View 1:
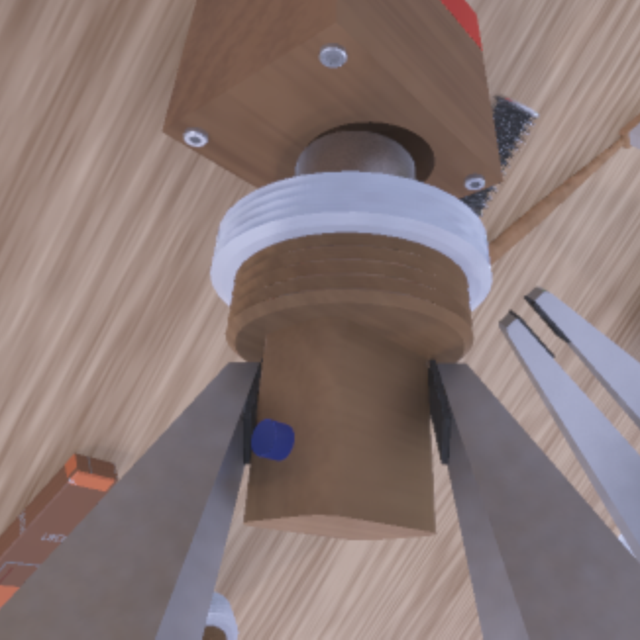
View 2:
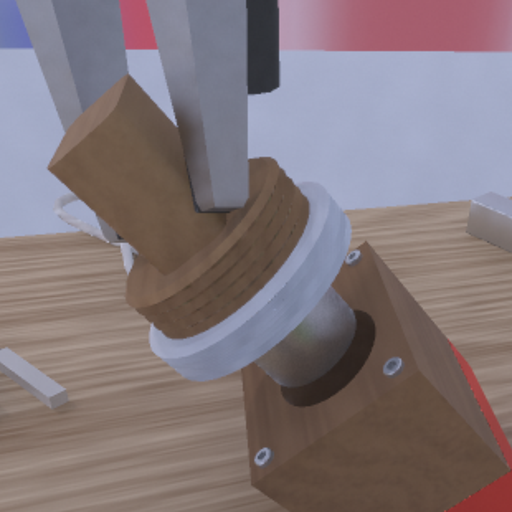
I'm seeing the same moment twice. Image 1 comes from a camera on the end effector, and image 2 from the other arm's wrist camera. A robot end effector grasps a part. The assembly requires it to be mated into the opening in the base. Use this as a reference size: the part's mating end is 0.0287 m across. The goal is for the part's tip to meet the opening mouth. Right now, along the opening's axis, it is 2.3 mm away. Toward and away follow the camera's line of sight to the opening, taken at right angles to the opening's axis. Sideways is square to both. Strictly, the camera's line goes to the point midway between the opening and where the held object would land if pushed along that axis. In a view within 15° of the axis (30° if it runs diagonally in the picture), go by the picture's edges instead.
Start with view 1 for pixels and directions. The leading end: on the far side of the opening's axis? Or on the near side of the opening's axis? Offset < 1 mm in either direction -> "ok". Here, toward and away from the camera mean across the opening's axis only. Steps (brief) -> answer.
View 1: leading end at (355, 167), opening at (368, 164)
View 2: leading end at (315, 347), opening at (326, 356)
Let g be the gap along the axis, d the offset away from view 1's camera, and s the offset to the right in view 1
s ≈ -3.1 mm
In view 1 it looks 0.8 mm out along the axis: 0.81 g + 0.59 d + 0.01 s = 0.8
In view 2 it looks 3.9 mm out along the axis: 0.85 g - 0.29 d - 0.45 s = 3.9
Solving: g = 2.3 mm, d = -1.8 mm
So: near side
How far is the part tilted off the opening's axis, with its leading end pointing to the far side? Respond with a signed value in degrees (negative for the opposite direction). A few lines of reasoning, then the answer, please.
If it were straight, the part would be seen about 54° from end-on
It's seen about 52° from end-on
Its tail end leans 54 - 52 = 2° to the near side, so its leading end points to the far side
So: 2
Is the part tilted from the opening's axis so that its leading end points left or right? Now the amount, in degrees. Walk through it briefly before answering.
Leading end at (355, 167)
50 mm back along its center line: (349, 374)
If it were straight, that would be at (352, 377)
The difference has a component of 3.2 px left
At about 5.22 px/mm, that's 3.2 / 5.22 = 0.6 mm
Its tail end leans asin(0.6 / 50) = 1° that way, so its leading end points right
So: right, 1°
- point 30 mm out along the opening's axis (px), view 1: (368, 275)
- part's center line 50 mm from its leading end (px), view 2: (180, 210)
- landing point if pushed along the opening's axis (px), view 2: (321, 352)
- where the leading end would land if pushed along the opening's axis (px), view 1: (355, 160)
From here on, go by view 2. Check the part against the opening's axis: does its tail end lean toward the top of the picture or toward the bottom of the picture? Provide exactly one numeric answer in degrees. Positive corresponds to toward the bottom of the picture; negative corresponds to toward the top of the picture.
-1
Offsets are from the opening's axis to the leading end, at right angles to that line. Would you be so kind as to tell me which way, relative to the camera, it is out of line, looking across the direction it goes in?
Away from the camera
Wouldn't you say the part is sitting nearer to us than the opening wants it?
No
